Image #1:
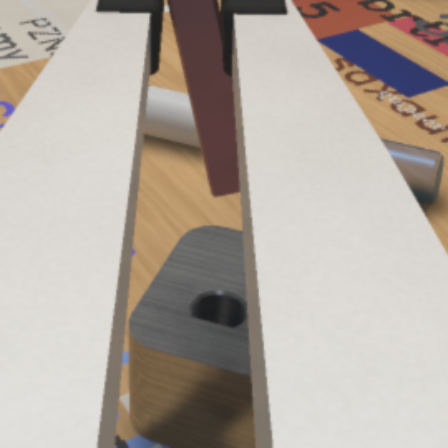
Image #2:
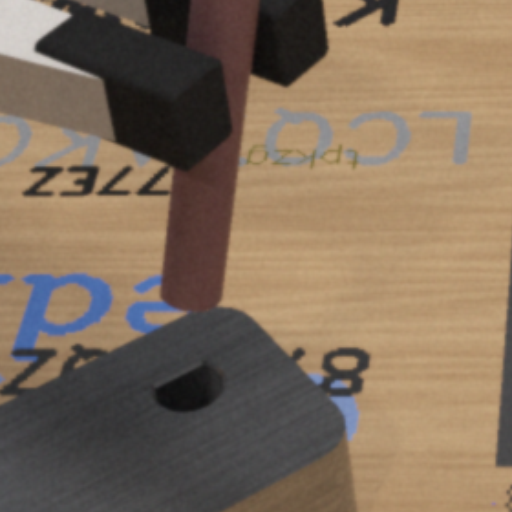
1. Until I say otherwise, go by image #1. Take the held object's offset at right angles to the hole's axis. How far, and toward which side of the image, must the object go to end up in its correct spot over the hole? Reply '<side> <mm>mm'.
left 2.0mm
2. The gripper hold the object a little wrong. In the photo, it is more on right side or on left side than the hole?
Right side
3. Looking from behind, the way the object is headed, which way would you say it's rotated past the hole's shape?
Counterclockwise.
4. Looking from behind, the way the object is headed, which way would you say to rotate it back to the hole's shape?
Clockwise.
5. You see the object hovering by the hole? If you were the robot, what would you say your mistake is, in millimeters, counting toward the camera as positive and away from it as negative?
-6.2 mm
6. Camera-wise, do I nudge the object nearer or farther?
nearer
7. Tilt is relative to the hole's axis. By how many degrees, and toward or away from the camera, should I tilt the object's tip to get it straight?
5.9 degrees, away from the camera.
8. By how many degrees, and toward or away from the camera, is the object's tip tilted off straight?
5.9 degrees, toward the camera.
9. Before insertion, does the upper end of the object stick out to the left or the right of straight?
left
